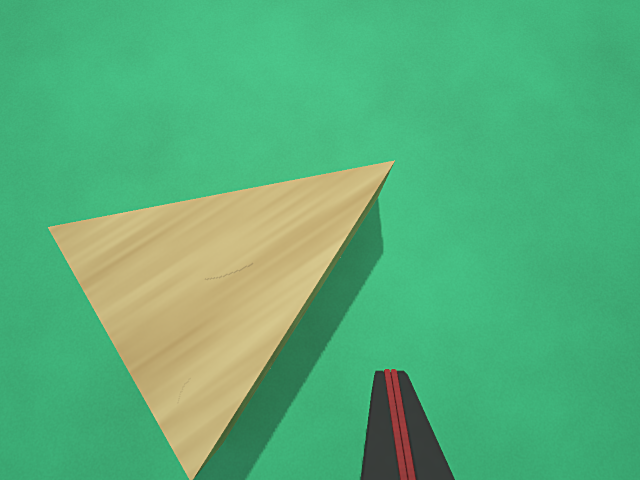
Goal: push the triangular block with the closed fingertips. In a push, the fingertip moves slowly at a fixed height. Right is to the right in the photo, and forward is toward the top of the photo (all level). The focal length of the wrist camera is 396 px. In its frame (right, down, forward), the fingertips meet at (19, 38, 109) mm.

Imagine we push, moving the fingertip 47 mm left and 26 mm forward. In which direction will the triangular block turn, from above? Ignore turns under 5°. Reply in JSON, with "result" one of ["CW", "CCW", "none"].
{"result": "none"}

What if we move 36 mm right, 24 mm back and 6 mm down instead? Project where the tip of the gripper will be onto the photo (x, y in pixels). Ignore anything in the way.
(517, 466)

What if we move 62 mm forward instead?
(380, 169)

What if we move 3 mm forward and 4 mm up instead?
(390, 366)

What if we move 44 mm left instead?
(229, 377)

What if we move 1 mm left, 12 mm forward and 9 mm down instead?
(378, 331)

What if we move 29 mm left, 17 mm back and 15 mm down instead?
(286, 432)
